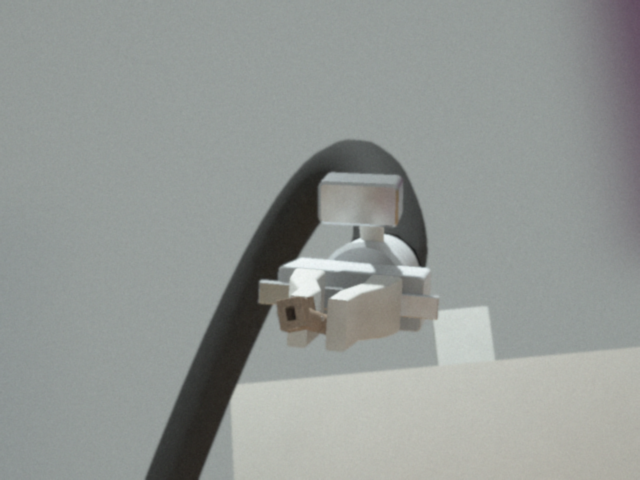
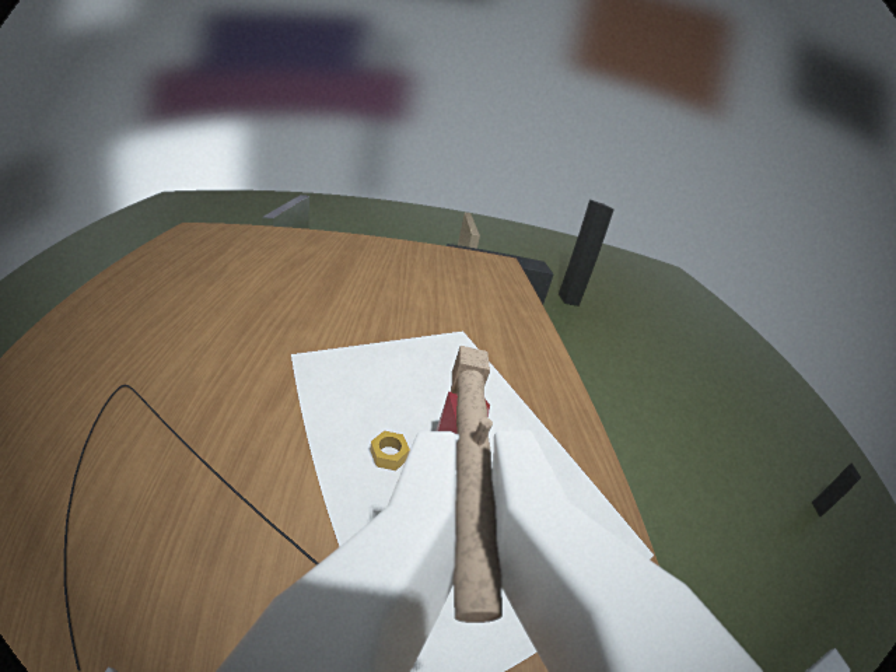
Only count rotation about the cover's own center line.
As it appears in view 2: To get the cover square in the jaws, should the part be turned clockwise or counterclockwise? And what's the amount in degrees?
Counterclockwise, 16°
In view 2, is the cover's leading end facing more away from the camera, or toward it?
Away
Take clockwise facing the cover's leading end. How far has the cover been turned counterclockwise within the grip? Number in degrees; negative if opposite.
16
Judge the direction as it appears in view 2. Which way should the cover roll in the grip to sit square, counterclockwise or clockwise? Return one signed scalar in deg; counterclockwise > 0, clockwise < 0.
16
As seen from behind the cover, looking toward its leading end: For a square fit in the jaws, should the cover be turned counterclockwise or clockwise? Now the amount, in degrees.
Counterclockwise, 16°
